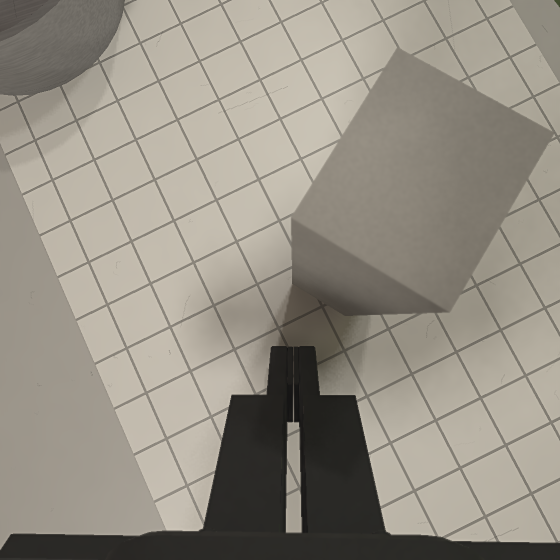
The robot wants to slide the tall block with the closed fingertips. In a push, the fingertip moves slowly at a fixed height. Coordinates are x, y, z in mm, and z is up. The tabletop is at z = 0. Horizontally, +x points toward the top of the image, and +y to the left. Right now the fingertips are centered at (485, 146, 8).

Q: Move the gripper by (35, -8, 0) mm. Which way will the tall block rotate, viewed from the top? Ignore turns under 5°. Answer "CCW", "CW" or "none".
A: CW

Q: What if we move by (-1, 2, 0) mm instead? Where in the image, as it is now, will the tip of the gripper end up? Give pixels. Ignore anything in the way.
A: (288, 368)

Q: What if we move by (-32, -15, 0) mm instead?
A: (329, 444)

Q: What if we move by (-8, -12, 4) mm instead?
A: (322, 384)
